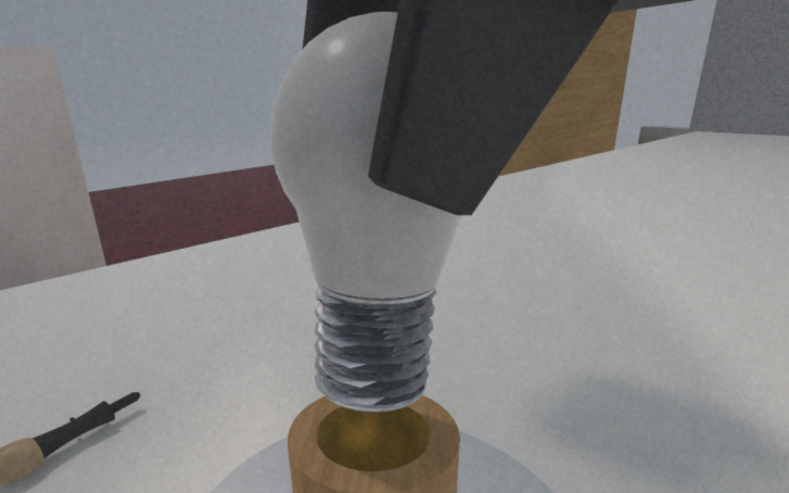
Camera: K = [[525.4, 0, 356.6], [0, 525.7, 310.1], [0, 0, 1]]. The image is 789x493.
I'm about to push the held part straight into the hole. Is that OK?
Not yet. Tilt the held part's tail end 4° left, pivoting on its lower end. Move the held part 1 mm closer to the camera. Then guide it straight in.

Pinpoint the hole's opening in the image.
(373, 432)

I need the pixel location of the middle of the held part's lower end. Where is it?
(371, 383)

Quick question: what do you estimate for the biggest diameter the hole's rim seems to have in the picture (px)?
114

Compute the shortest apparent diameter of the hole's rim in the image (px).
71

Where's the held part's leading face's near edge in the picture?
(371, 412)

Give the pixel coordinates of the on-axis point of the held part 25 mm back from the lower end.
(375, 279)

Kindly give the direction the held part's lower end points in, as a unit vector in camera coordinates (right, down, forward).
[-0.03, 0.92, 0.39]

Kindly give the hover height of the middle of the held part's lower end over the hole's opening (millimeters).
13

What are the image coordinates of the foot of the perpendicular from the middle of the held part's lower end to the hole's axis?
(371, 386)
